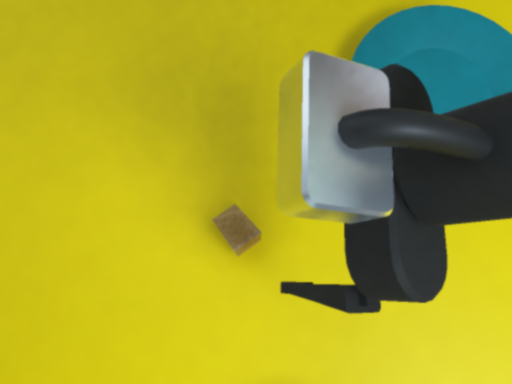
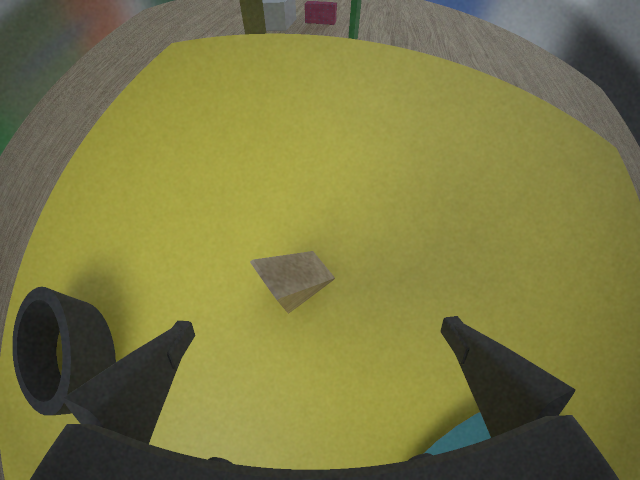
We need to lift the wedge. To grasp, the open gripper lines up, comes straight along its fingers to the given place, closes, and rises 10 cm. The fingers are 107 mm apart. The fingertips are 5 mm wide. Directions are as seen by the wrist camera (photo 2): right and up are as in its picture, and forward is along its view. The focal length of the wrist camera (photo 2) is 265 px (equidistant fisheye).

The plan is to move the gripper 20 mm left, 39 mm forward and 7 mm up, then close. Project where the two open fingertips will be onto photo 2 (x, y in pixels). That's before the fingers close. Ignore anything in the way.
[192, 293] and [379, 293]

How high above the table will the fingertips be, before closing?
30 mm

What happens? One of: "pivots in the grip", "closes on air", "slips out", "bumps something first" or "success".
slips out
